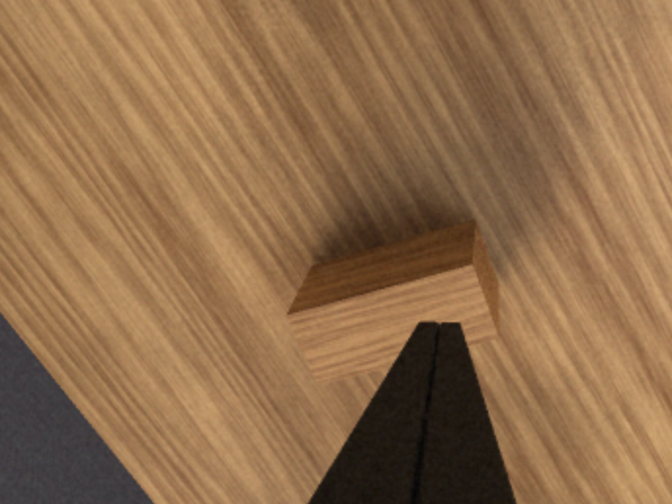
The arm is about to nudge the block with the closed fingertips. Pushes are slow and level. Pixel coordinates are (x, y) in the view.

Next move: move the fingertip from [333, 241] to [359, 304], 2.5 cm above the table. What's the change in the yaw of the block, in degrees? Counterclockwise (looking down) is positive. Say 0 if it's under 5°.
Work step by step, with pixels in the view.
In the view, it goes mostly down.
The center of mass is at [399, 299]. Projected to the push's height, it's at [398, 304].
The push's line passes left of the center of mass.
Pushing down, left of the center of mass, turns it counterclockwise.
Answer: 23
